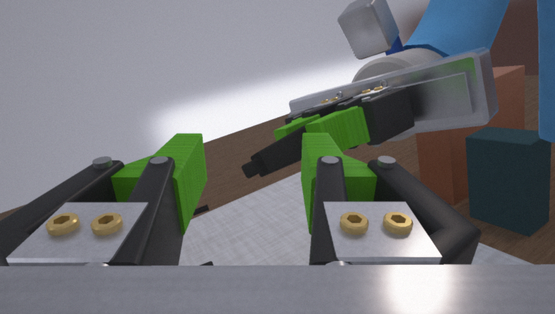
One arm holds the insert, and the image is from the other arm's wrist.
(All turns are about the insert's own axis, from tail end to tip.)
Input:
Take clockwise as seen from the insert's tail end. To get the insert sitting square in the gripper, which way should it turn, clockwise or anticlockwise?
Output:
Anticlockwise
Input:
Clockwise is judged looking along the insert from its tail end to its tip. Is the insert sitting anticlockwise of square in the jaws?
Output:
No
